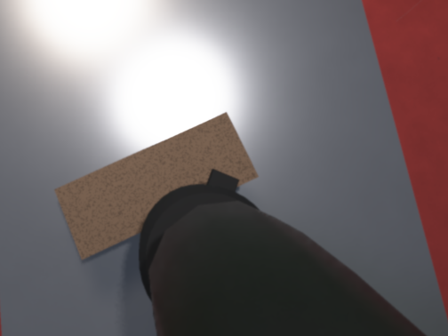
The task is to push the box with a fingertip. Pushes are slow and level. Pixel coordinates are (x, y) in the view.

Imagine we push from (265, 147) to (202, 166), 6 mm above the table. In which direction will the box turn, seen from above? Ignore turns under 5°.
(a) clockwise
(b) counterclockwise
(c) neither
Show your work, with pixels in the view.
In the view, it goes mostly left.
The center of mass is at (155, 182).
The push's line passes through the center of mass.
Pushing left, through the center of mass, slides it with almost no turn.
Answer: c
